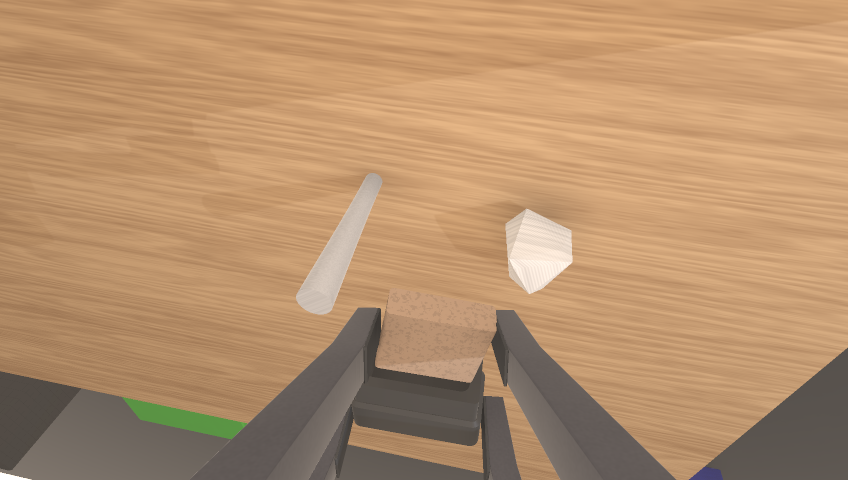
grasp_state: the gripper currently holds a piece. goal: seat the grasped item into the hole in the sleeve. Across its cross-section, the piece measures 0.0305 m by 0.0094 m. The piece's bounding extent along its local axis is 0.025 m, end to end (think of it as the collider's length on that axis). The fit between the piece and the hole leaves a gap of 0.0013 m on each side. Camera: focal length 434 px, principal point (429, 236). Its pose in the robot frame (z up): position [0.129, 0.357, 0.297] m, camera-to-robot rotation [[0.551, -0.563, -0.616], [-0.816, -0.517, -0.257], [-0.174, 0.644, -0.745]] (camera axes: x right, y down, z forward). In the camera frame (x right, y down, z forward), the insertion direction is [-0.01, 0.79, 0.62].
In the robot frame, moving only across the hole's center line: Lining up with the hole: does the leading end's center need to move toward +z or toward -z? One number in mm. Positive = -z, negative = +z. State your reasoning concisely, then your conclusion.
Move to the right ≈ -1.7 mm, along [0.54, -0.82, -0.19]
Move away from the viewer ≈ 1.8 mm, along [-0.15, 0.13, -0.98]
z: -1.7 × -0.19 + 1.8 × -0.98 = -1.4 mm
So: +1.4

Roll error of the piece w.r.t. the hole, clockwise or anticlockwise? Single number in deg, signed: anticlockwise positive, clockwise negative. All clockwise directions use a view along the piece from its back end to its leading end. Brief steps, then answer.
Across its leading end, its midline runs from (376, 354) to (472, 370)
Matched to the hole, that would run from (377, 348) to (472, 375)
So it's rolled about 7° anticlockwise
So: +7

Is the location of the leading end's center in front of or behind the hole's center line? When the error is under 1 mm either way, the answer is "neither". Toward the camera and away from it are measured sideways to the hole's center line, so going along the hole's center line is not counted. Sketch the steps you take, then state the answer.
Leading end at (424, 362), hole at (419, 367)
Gap along the axis ≈ 5.5 mm
Pushed straight in, it lands at (424, 372)
Its miss has a component of 4.9 px toward the viewer
Scale that way ≈ 2.68 px/mm
Offset = 4.9 / 2.68 = 1.8 mm
So: In front

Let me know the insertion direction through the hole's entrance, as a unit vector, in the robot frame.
[-0.83, -0.56, 0.05]

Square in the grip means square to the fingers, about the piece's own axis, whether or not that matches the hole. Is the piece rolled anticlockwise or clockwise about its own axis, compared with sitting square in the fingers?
Clockwise

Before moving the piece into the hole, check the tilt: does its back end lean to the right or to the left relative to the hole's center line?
Right

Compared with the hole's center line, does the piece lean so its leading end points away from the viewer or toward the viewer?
Away

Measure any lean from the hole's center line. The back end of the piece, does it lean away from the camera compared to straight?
No

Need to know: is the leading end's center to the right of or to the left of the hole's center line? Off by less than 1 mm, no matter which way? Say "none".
Right

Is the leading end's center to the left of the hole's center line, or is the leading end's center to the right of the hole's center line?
Right

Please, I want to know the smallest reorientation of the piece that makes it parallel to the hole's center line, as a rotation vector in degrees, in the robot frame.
[0, 0, 11]

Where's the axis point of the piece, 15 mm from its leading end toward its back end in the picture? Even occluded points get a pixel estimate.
(435, 332)

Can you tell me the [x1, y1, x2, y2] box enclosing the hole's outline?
[367, 346, 471, 390]

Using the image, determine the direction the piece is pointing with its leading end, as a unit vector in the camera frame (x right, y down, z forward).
[-0.20, 0.75, 0.63]
